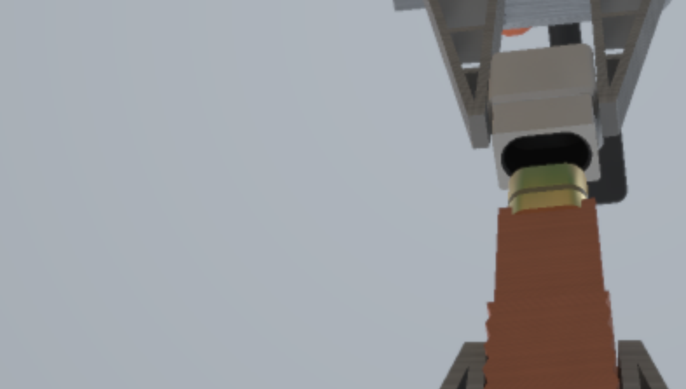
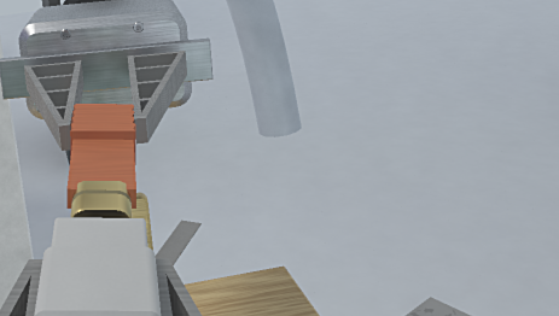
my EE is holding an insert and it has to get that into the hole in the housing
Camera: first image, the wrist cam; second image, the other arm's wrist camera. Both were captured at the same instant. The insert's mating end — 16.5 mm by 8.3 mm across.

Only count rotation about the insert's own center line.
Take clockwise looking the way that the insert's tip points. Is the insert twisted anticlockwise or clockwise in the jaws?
Anticlockwise
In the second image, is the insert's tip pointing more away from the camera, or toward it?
Toward
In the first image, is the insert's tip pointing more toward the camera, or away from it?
Away
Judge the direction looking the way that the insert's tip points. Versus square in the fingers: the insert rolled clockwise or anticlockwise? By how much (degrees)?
6° anticlockwise
